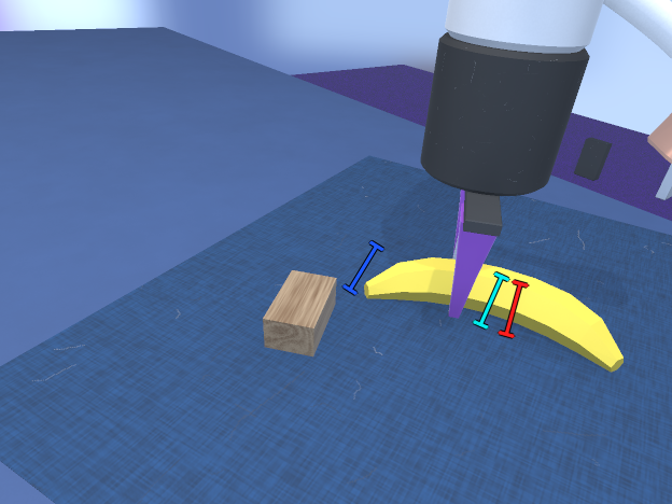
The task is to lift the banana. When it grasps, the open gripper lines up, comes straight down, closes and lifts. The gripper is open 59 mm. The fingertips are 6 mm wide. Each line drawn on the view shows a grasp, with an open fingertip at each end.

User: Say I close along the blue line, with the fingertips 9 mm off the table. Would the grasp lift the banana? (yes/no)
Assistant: no
